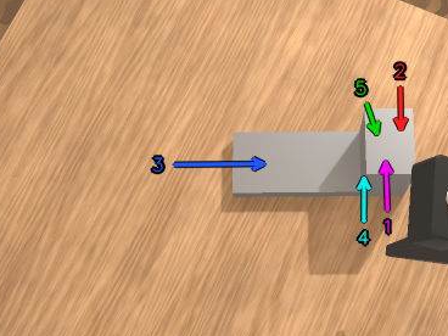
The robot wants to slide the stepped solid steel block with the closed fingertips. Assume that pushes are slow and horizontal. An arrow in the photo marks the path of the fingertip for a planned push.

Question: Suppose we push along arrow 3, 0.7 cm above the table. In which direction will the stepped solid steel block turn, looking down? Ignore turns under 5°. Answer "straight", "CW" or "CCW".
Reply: straight

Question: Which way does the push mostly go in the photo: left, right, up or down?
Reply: right

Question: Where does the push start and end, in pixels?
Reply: From (175, 164) to (263, 163)
